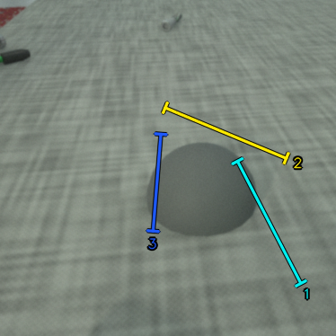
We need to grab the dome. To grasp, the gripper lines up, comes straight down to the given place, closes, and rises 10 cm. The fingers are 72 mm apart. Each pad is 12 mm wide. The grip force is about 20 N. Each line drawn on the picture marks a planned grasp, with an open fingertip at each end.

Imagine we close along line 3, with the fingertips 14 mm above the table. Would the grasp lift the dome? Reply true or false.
false
